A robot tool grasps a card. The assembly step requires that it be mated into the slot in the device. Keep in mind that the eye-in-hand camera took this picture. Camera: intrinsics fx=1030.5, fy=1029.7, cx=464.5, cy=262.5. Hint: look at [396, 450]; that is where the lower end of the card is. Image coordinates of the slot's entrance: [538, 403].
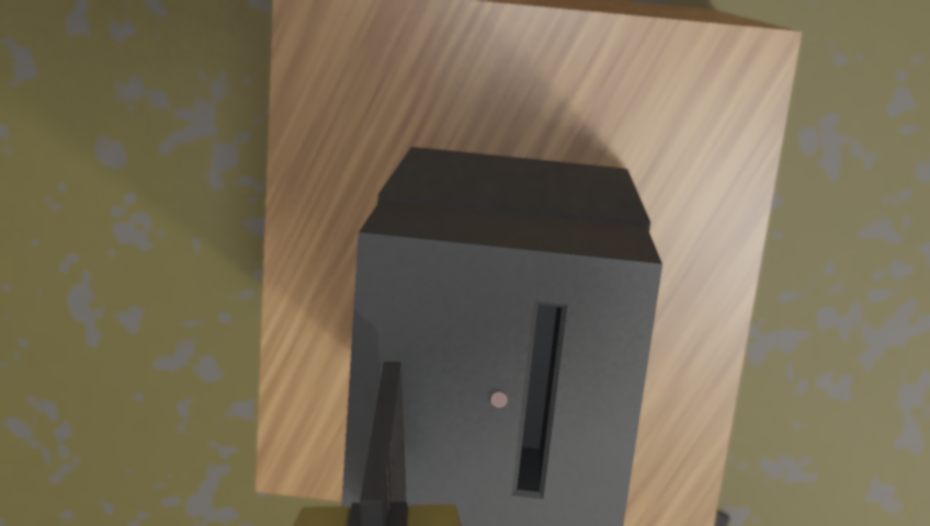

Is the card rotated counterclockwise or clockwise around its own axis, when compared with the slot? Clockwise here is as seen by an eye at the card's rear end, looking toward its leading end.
counterclockwise
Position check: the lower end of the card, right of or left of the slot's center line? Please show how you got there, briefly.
Leading end at [396, 450], slot at [538, 403]
Gap along the axis ≈ 2.1 mm
Pushed straight in, it lands at [398, 443]
Its miss has a component of 132.3 px left
Scale that way ≈ 8.09 px/mm
Offset = 132.3 / 8.09 = 16.4 mm
Answer: left
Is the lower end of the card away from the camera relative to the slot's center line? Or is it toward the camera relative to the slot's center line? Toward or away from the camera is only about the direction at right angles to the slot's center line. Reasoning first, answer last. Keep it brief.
Leading end at [396, 450], slot at [538, 403]
Gap along the axis ≈ 2.1 mm
Pushed straight in, it lands at [398, 443]
Its miss has a component of 61.8 px away from the camera
Scale that way ≈ 7.39 px/mm
Offset = 61.8 / 7.39 = 8.4 mm
Answer: away
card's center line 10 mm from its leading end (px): [391, 492]
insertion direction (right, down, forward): [0.07, -0.28, 0.96]
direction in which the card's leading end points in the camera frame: [-0.01, -0.31, 0.95]
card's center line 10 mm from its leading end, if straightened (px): [384, 490]
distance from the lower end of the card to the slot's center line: 18.4 mm
